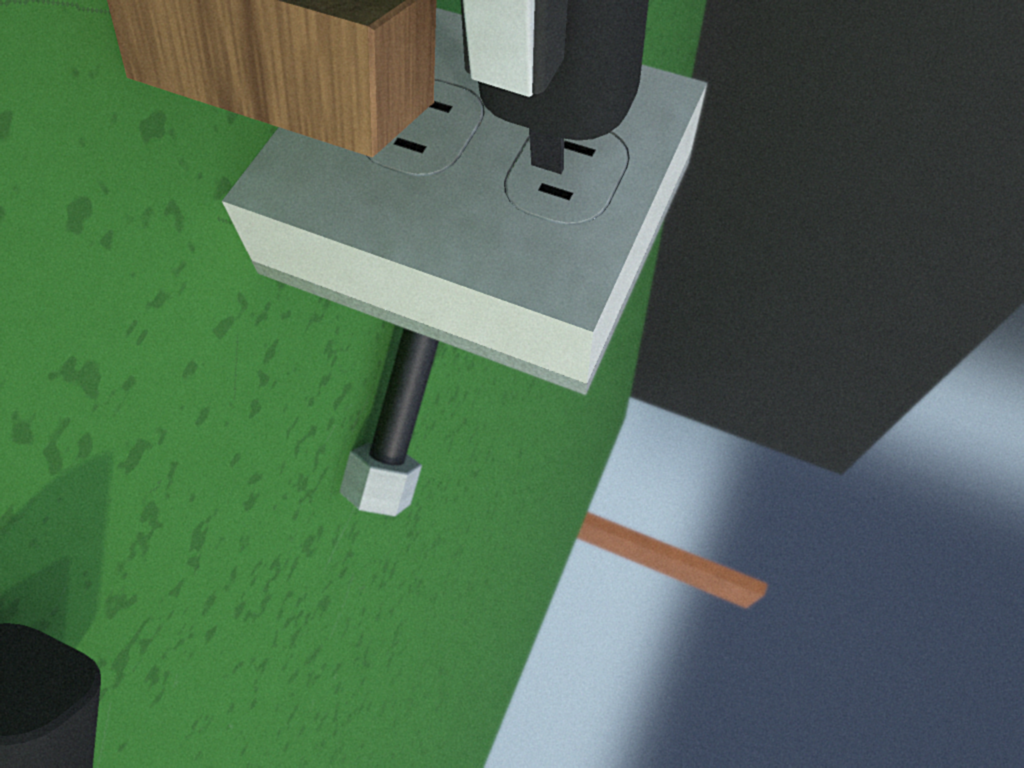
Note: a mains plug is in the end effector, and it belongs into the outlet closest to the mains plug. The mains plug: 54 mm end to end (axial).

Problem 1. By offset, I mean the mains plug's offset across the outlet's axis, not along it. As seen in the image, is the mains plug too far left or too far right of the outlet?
Too far left

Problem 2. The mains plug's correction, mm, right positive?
2 mm

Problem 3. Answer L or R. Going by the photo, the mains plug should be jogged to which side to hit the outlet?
R

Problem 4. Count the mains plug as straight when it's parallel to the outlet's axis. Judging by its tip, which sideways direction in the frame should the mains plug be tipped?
Left

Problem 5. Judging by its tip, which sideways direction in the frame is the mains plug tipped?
Right

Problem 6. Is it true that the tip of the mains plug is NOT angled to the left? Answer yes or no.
yes

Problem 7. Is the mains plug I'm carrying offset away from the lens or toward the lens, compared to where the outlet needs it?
It's offset toward the lens.

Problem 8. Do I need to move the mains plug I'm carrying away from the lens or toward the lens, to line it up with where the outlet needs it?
I need to move it away from the lens.

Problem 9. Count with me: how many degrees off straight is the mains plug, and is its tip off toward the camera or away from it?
5 degrees, away from the camera.

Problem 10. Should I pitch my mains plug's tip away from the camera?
No.

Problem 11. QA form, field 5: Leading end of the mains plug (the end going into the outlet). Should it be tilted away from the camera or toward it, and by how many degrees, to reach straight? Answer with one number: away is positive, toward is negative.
-5°
